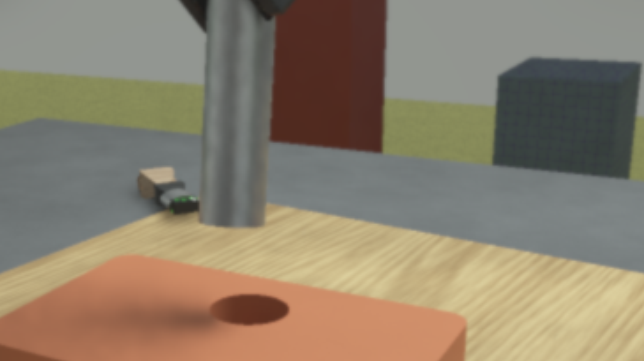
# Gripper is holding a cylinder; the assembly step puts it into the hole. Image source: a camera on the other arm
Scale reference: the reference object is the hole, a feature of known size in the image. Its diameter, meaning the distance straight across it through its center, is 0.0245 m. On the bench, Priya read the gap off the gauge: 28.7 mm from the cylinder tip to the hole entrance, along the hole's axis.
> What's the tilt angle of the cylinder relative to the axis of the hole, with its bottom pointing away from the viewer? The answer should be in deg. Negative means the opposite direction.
-10.0
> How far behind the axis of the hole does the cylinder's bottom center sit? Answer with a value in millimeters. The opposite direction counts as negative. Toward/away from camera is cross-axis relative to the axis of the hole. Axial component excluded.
-3.6
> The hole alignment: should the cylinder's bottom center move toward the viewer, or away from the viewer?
away
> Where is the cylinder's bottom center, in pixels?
(231, 223)
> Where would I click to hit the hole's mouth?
(249, 309)
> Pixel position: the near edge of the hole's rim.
(249, 325)
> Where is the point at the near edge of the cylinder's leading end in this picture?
(231, 228)
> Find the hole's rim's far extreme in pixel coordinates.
(248, 293)
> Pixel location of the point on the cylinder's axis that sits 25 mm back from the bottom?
(235, 138)
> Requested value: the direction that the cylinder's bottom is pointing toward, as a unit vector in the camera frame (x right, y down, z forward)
[-0.04, 0.99, 0.12]
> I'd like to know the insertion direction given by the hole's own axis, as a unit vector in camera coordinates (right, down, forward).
[0.03, 0.96, 0.29]
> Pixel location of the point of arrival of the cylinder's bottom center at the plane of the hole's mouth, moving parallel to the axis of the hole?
(233, 313)
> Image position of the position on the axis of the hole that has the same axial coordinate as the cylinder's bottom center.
(248, 219)
